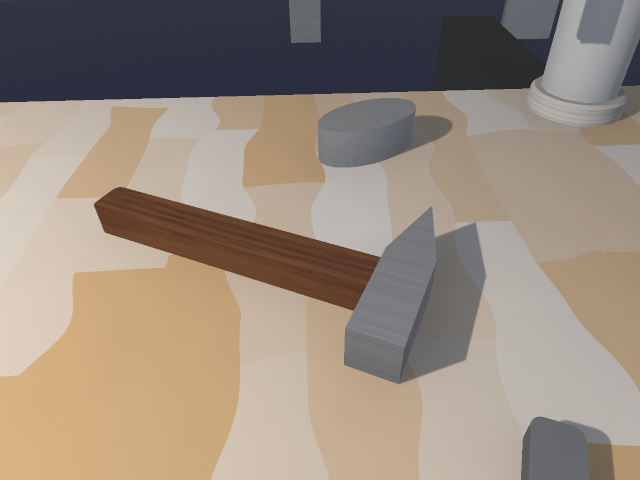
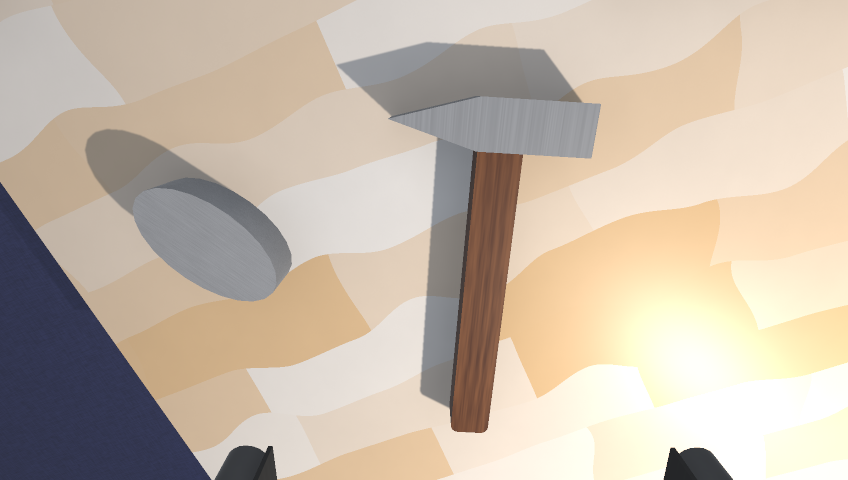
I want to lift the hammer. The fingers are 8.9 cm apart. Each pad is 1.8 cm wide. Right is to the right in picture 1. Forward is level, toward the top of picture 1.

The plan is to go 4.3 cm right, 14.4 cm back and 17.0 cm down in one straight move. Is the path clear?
Yes
